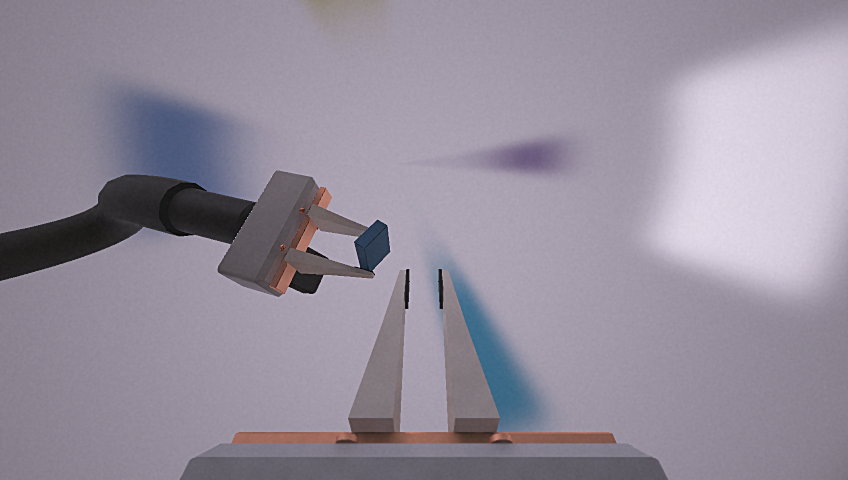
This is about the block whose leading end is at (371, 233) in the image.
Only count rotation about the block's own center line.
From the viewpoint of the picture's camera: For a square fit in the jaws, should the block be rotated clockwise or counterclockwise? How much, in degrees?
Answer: 18° counterclockwise

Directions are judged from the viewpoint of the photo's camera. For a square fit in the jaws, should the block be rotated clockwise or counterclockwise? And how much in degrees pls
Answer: 18° counterclockwise

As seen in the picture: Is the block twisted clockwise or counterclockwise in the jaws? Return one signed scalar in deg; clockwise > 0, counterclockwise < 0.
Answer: +18
